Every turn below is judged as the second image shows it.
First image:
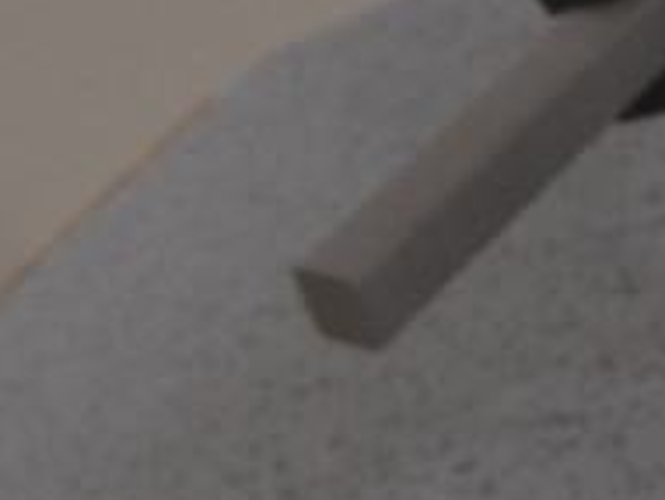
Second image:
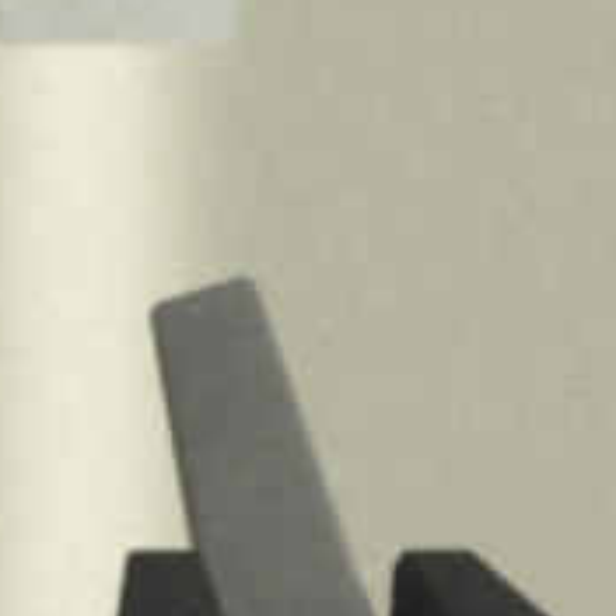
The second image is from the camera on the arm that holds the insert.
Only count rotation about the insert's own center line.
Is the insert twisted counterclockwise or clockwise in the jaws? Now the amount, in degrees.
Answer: counterclockwise, 20°
